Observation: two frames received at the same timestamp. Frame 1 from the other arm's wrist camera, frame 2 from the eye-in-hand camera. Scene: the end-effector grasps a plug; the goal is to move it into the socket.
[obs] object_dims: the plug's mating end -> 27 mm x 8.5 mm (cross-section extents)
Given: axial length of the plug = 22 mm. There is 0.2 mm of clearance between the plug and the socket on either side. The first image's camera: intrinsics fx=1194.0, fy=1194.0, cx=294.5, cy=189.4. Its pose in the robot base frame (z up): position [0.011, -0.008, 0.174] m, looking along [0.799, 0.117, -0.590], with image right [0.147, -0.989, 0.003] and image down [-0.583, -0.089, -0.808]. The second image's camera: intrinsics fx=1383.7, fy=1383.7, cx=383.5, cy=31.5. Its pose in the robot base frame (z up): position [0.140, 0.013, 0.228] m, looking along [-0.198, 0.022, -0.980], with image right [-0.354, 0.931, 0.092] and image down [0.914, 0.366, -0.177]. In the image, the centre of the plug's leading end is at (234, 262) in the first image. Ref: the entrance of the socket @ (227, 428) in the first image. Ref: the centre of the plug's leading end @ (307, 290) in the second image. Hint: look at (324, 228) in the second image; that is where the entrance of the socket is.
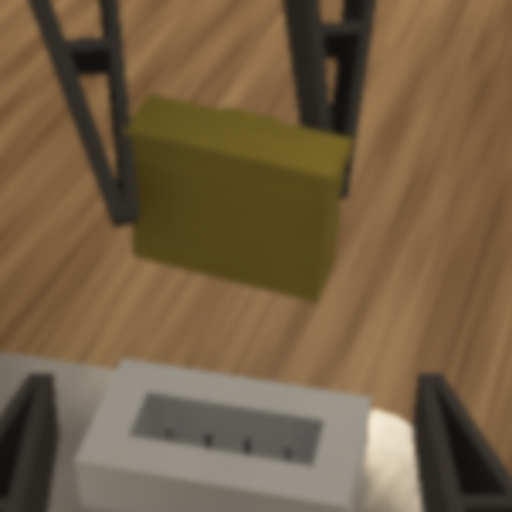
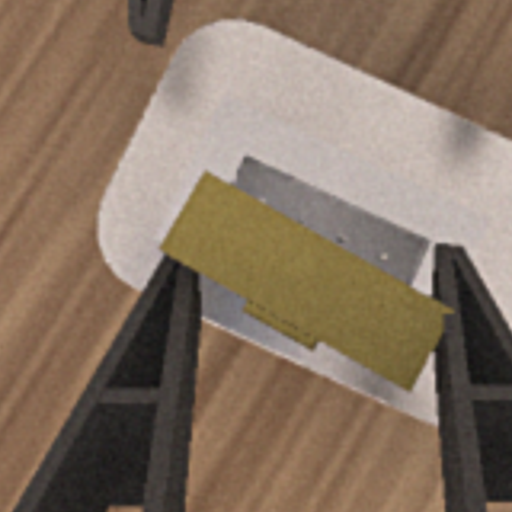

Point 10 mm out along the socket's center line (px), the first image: (225, 379)
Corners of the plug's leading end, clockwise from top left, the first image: (156, 222), (334, 266), (317, 305), (133, 258)
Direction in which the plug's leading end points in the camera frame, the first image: [-0.06, 0.78, 0.62]
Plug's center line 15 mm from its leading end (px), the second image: (306, 283)
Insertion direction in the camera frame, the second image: [-0.09, 0.18, 0.98]
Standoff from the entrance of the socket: 24.6 mm
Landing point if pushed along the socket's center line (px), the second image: (300, 288)
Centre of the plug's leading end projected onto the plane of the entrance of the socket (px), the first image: (238, 386)
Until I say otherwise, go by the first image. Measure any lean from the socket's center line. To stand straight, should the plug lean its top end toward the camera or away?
away
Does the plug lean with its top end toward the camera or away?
toward
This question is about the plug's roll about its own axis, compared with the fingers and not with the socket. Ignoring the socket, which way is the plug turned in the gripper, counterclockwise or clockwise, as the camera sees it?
It's turned clockwise in the gripper.
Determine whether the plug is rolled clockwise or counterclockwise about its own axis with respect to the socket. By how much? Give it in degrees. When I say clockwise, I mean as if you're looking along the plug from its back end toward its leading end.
5° clockwise
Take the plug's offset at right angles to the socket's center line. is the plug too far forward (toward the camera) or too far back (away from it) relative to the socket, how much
too far back, 8.3 mm
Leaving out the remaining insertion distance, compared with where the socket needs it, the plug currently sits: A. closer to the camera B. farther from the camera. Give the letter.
B
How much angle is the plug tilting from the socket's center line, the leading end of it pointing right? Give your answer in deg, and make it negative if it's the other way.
-3
